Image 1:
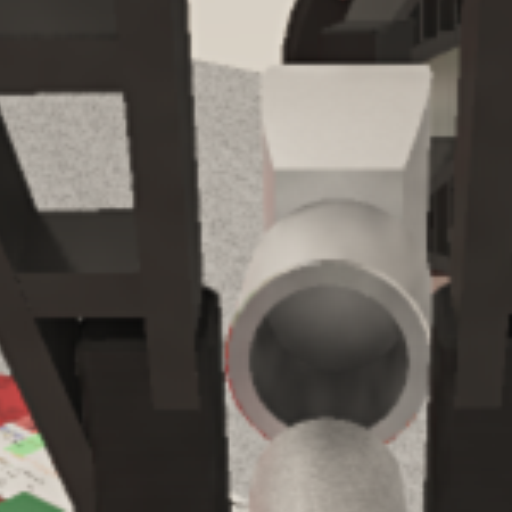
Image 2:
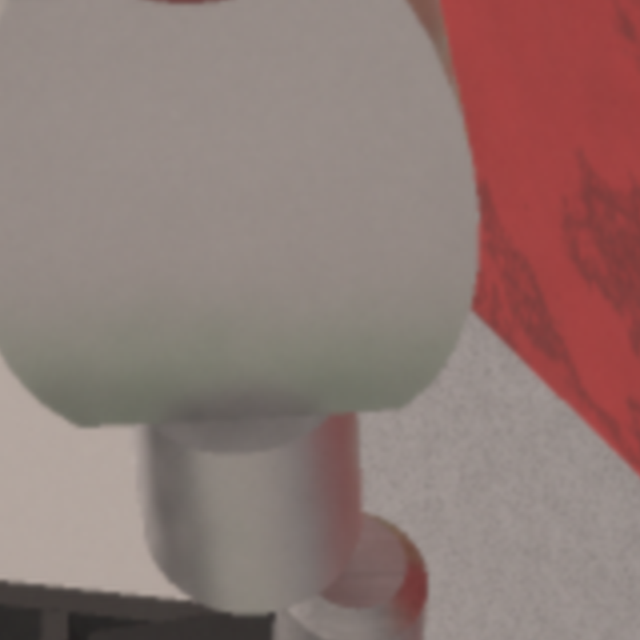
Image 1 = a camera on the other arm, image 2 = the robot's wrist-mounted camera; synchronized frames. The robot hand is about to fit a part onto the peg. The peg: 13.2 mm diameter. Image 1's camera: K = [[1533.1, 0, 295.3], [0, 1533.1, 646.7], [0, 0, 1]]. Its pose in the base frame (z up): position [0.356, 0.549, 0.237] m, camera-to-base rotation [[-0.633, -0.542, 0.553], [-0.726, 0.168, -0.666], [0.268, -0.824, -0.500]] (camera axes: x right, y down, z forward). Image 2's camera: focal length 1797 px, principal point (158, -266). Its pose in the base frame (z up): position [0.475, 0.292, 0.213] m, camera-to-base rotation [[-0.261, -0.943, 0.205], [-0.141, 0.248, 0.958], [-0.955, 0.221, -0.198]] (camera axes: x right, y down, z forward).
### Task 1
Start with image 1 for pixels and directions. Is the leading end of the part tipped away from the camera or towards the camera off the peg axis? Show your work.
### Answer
Leading end at (328, 363)
50 mm back along its center line: (349, 216)
If it were straight, that would be at (327, 247)
The difference has a component of 30.9 px towards the camera
At about 8.67 px/mm, that's 30.9 / 8.67 = 3.6 mm
Its tail end leans asin(3.6 / 50) = 4° that way, so its leading end points away from the camera
Answer: away

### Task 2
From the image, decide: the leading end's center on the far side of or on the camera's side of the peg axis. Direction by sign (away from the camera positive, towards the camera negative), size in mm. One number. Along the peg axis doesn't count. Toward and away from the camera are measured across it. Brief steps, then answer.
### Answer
Image 1: leading end at (328, 363), peg at (326, 484)
Image 2: leading end at (252, 511), peg at (352, 560)
Let g be the gap along the axis, d the offset away from image 1's camera, and s the offset to the right in image 1
s ≈ 0.2 mm
In image 1 it looks 10.6 mm out along the axis: 0.34 g - 0.94 d = 10.6
In image 2 it looks 2.8 mm out along the axis: 0.59 g + 0.11 d - 0.8 s = 2.8
Solving: g = 6.7 mm, d = -8.9 mm
Answer: -8.9

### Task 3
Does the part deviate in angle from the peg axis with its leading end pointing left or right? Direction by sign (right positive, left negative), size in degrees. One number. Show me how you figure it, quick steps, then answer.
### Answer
Leading end at (328, 363)
50 mm back along its center line: (349, 216)
If it were straight, that would be at (327, 247)
The difference has a component of 21.9 px right
At about 8.53 px/mm, that's 21.9 / 8.53 = 2.6 mm
Its tail end leans asin(2.6 / 50) = 3° that way, so its leading end points left
Answer: -3

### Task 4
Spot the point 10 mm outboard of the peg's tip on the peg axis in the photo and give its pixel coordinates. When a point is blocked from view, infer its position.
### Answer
(326, 446)

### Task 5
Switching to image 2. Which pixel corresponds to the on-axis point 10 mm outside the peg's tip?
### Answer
(357, 483)

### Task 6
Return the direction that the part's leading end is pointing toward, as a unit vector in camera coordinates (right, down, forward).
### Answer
[0.09, 0.84, 0.53]

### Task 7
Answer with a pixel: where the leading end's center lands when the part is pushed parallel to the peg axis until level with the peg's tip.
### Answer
(251, 563)

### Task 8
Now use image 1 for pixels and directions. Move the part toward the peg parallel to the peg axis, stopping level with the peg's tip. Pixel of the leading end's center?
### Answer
(329, 385)

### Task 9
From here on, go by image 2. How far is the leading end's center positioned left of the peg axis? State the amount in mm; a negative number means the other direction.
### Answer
+8.7

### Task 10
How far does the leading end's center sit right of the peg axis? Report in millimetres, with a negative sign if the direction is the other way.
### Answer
-8.7
